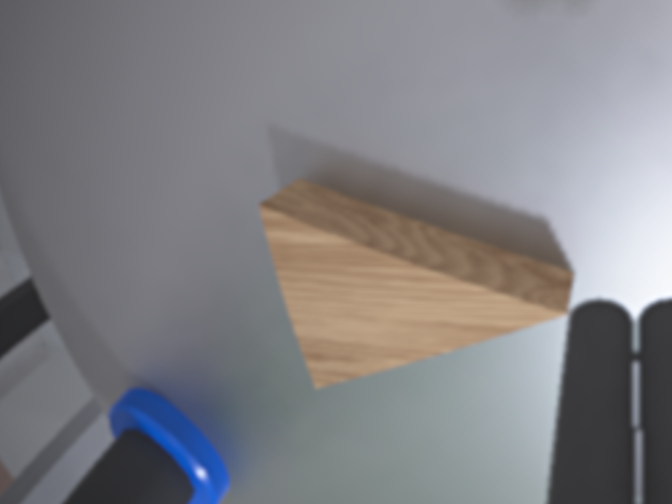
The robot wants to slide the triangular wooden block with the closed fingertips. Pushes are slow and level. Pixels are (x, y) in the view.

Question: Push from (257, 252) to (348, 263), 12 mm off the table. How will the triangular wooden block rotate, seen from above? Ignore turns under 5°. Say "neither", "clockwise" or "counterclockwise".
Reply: clockwise
